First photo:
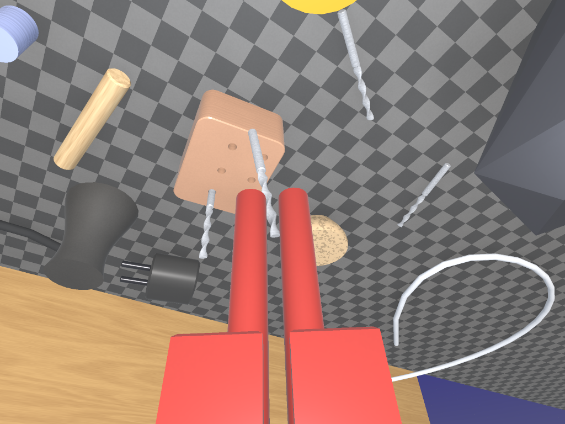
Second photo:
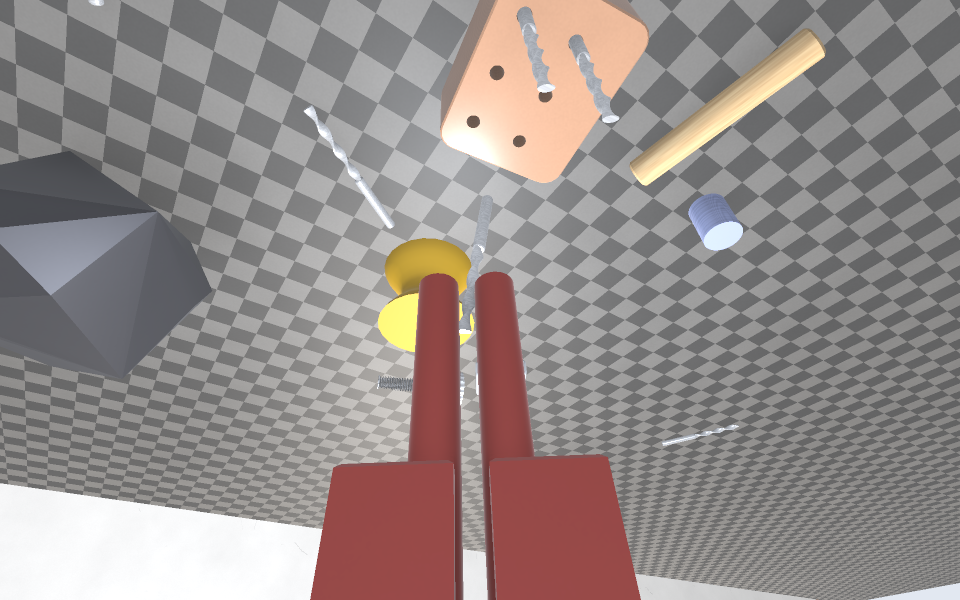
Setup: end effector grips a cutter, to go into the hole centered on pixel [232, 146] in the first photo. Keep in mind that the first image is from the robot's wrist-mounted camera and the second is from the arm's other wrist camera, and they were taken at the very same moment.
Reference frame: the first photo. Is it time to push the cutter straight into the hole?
Not yet. Swing the cutter's back end 8.9° left, pivoting on its leading end. Shift the cutter 7.9 mm left and 15.2 mm to the far side. Then slide it straight in.
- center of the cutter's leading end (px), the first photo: (252, 131)
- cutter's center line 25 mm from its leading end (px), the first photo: (261, 173)
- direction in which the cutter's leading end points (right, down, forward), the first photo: [-0.19, -0.73, 0.65]
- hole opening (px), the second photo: (519, 141)
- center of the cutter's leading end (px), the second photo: (487, 199)
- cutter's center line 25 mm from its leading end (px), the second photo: (478, 251)
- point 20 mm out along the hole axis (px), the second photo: (526, 179)
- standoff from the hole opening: 9.3 mm
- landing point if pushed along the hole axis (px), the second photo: (486, 181)
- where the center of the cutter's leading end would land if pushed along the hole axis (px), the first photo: (252, 119)
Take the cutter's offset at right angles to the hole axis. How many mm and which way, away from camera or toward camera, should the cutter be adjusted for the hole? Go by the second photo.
12.4 mm toward the camera.
